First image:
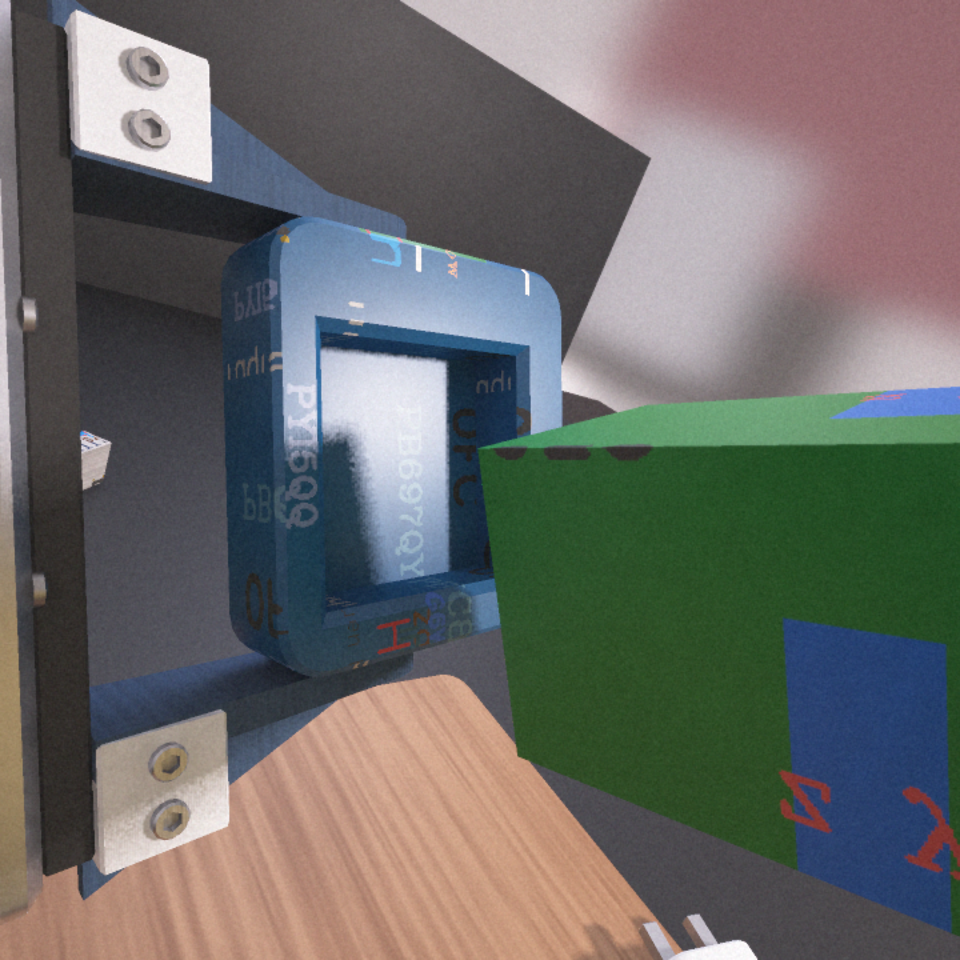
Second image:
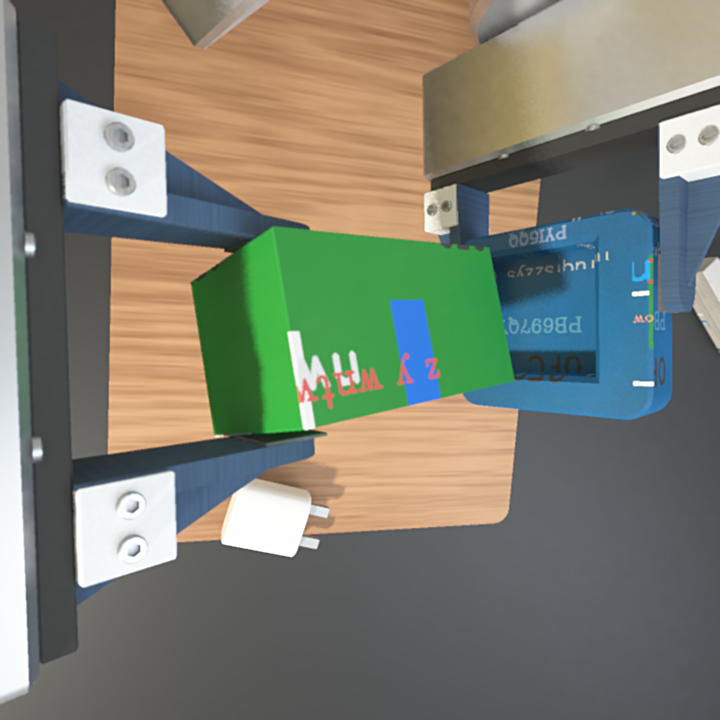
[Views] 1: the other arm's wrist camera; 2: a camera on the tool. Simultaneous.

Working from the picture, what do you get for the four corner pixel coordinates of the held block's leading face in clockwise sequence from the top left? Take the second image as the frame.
(394, 283), (489, 247), (515, 380), (414, 394)
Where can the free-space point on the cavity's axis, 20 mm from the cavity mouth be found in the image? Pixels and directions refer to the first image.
(519, 470)
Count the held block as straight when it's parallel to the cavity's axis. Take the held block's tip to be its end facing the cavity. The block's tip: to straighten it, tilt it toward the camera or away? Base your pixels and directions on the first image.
Away, by 3°.
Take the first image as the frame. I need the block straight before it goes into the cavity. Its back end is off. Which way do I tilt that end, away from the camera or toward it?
Toward the camera.
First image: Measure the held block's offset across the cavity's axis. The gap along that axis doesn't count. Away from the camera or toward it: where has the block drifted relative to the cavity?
Away from it
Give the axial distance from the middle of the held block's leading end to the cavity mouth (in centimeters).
2.96
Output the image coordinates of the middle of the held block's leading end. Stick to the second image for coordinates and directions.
(449, 327)
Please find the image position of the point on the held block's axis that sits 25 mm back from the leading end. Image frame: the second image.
(399, 331)
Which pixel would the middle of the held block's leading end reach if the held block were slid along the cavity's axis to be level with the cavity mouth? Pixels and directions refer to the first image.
(460, 542)
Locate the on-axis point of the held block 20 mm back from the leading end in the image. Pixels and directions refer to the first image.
(711, 576)
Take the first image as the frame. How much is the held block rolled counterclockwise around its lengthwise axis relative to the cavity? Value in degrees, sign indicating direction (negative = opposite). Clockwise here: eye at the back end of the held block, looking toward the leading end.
10
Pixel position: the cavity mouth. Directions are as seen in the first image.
(439, 468)
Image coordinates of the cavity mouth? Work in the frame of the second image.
(529, 313)
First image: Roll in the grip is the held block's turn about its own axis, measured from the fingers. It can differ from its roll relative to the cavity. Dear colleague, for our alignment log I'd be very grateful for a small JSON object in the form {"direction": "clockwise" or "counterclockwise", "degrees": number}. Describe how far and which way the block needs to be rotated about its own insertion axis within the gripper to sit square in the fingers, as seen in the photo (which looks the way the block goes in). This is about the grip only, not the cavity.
{"direction": "clockwise", "degrees": 10}
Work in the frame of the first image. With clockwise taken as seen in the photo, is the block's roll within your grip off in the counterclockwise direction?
Yes
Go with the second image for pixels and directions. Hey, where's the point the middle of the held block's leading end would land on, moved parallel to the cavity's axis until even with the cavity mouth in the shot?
(496, 327)
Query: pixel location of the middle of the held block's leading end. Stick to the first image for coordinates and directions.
(587, 560)
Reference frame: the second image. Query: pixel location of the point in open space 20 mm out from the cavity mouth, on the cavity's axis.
(499, 311)
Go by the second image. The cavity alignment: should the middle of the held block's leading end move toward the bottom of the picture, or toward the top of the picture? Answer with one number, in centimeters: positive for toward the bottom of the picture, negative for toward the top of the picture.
-0.57
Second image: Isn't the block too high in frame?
No
